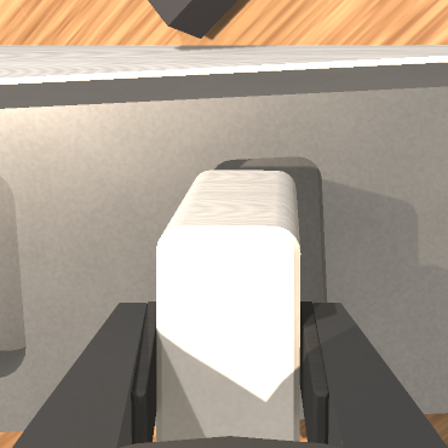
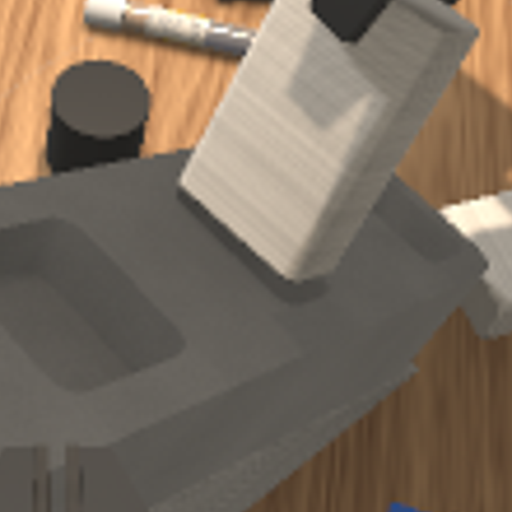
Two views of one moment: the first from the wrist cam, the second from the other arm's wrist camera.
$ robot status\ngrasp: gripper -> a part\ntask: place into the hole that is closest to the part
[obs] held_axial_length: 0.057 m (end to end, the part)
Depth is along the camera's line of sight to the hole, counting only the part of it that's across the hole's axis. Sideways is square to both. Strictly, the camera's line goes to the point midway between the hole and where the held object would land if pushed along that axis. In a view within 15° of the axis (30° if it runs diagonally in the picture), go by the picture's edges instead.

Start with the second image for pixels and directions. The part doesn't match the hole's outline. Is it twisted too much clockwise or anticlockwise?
clockwise
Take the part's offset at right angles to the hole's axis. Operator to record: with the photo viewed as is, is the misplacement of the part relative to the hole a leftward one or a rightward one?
Leftward
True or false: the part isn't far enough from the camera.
True
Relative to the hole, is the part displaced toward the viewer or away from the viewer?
Toward the viewer
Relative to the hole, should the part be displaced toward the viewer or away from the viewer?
Away from the viewer
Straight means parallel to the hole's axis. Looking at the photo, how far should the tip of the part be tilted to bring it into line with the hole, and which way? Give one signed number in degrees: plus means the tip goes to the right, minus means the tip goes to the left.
-5°
